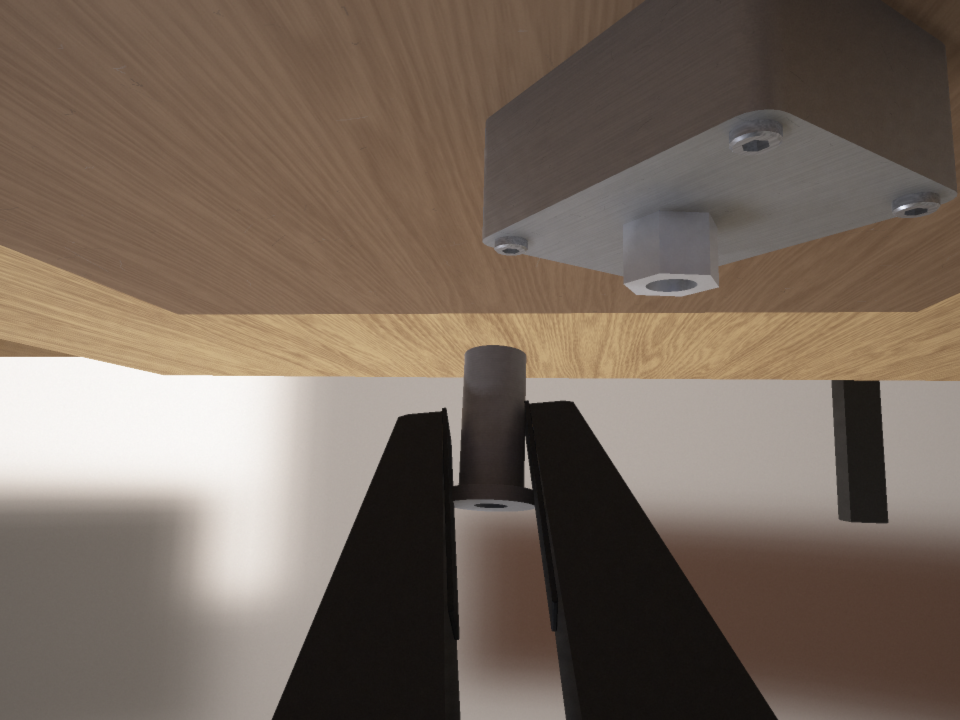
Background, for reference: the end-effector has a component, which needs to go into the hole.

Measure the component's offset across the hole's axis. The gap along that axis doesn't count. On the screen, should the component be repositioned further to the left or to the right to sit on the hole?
It should be repositioned further to the right.
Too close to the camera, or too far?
Too close.
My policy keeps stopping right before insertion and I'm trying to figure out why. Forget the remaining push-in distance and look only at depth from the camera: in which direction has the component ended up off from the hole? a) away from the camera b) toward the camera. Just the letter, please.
b
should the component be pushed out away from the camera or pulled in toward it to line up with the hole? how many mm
pushed out away from the camera, 29.1 mm
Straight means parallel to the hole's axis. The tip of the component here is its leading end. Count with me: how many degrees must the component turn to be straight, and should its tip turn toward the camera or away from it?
11 degrees, toward the camera.
